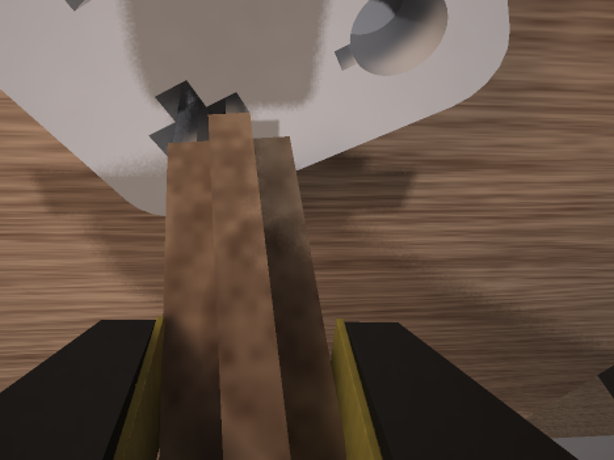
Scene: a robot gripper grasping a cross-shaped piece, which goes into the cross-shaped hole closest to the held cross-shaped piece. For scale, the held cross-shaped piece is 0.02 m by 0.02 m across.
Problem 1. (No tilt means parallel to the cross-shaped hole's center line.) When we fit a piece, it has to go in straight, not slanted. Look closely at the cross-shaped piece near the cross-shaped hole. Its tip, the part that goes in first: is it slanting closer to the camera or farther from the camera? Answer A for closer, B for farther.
A
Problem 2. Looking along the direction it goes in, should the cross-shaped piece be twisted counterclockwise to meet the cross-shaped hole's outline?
Yes.
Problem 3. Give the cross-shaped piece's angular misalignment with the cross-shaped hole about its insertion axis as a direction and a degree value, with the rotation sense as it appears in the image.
clockwise 29 deg
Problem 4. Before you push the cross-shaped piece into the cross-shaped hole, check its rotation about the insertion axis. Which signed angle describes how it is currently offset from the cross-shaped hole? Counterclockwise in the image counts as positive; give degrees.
-29°
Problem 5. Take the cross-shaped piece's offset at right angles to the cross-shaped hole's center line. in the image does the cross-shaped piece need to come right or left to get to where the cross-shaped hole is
left
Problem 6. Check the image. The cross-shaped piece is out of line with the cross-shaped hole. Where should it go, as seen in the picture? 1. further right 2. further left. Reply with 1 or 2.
2
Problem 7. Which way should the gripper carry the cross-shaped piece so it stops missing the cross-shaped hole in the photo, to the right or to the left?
It should carry it to the left.
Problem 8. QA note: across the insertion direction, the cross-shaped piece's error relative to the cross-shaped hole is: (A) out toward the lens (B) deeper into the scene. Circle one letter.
A
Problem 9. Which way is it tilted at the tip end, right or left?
left
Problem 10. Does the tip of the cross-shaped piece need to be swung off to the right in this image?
Yes.
